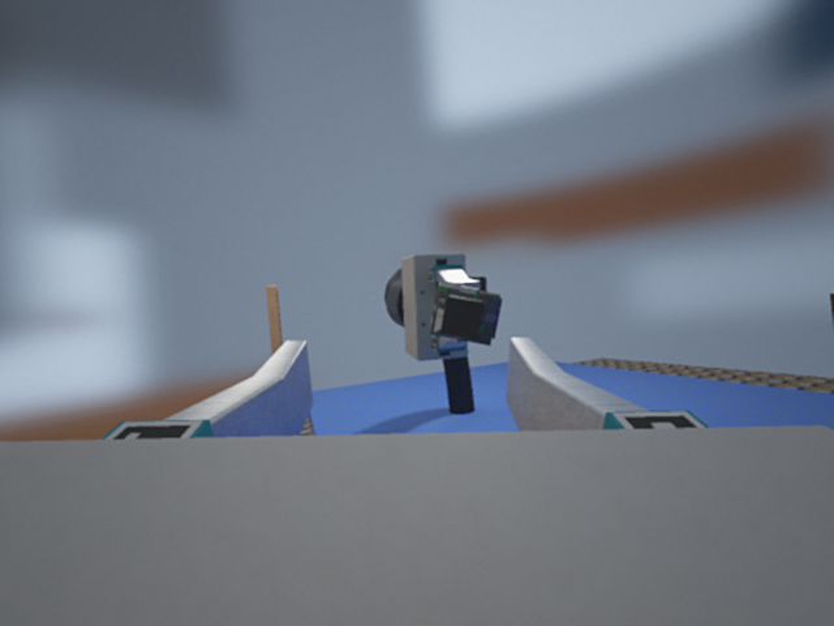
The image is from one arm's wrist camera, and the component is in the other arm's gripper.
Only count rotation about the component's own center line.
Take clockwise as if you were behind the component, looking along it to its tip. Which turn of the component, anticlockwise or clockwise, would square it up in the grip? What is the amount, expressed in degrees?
12° clockwise

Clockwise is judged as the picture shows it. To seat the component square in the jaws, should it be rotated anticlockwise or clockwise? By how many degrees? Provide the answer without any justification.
12° anticlockwise
